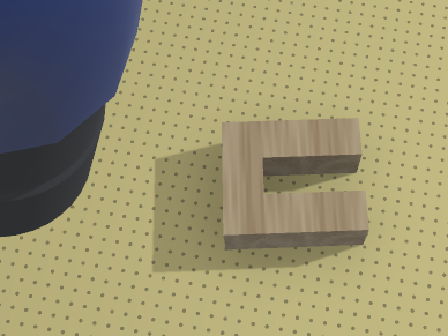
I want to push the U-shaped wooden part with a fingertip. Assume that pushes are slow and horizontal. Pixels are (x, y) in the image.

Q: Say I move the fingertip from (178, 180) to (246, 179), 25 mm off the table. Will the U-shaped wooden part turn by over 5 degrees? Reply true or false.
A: false
